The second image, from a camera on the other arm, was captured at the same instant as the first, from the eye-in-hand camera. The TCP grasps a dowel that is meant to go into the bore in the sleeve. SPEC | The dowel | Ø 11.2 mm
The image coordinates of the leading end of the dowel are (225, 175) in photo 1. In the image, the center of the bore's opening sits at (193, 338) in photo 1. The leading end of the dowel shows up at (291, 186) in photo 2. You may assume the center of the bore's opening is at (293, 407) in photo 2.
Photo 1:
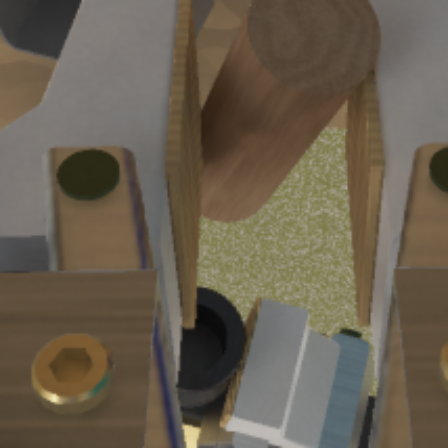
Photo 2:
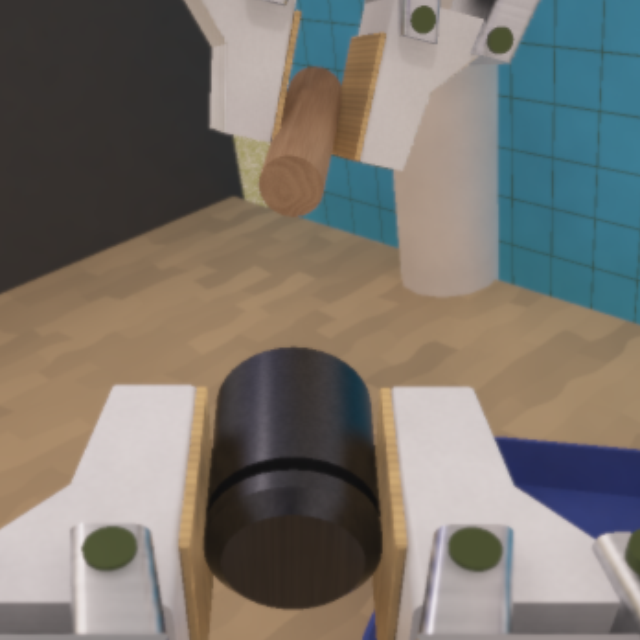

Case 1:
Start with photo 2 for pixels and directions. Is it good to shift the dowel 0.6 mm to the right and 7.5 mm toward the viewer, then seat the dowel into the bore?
Not yet. Swing the dowel's rear end 7° to the left, pivoting on its tip. Then make that move, and slide it straight in.
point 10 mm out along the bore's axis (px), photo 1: (195, 327)
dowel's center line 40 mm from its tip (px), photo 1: (311, 33)
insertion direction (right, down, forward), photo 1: [-0.10, 0.38, 0.92]
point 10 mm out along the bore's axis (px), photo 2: (294, 355)
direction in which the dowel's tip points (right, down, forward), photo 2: [-0.10, 0.67, -0.73]
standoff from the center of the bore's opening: 67.8 mm
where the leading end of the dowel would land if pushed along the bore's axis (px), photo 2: (288, 455)
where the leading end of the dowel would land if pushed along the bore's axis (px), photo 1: (201, 294)
